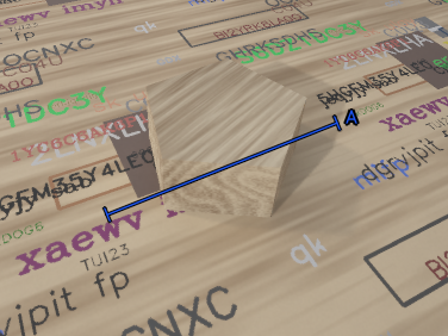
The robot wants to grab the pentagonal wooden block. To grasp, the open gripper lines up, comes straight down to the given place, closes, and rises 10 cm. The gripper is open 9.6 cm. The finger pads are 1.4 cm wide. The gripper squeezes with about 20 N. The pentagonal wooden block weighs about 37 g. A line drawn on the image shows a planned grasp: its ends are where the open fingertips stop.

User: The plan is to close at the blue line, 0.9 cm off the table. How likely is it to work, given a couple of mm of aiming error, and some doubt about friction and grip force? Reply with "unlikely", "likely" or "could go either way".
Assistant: likely
